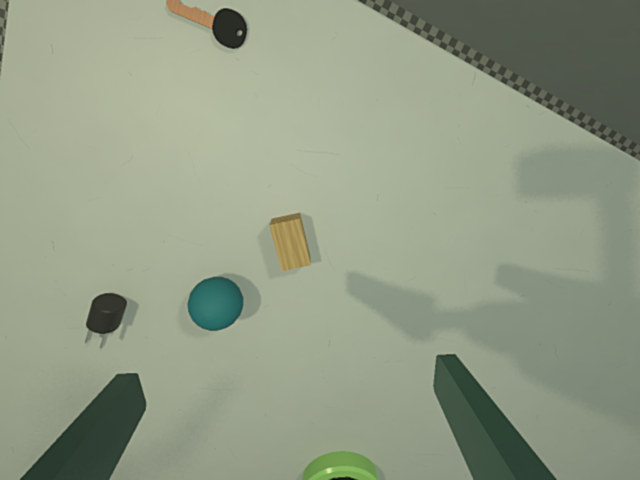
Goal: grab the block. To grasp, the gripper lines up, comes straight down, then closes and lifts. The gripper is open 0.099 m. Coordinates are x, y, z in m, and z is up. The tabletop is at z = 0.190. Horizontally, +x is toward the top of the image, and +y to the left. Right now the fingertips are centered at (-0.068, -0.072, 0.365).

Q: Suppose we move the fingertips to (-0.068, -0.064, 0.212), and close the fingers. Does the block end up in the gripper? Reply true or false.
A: false

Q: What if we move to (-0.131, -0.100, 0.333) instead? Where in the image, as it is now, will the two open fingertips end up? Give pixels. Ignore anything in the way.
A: (253, 435) and (449, 422)

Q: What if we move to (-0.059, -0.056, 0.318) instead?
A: (152, 295) and (366, 284)
